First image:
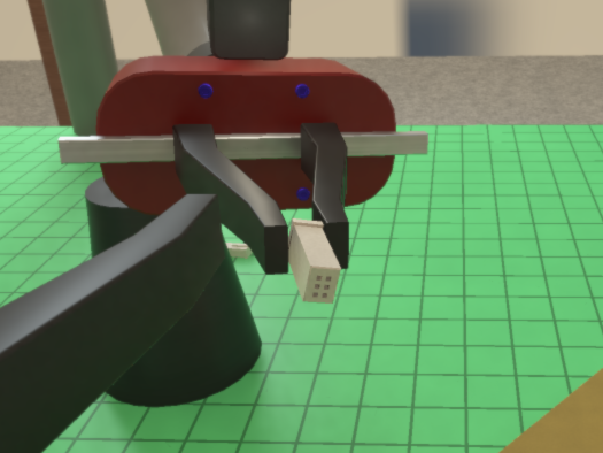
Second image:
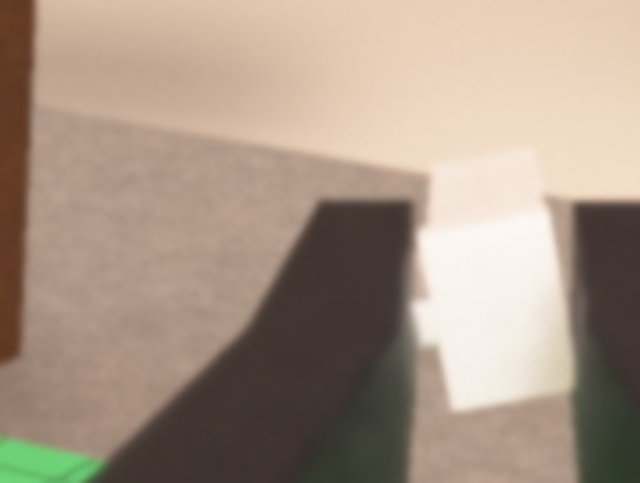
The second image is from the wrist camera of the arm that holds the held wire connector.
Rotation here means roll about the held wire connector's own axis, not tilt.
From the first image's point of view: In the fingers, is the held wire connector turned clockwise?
Yes
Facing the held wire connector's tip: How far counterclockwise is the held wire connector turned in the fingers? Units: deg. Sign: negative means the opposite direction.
-10.4
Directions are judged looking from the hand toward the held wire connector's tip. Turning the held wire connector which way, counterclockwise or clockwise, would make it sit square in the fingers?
Clockwise
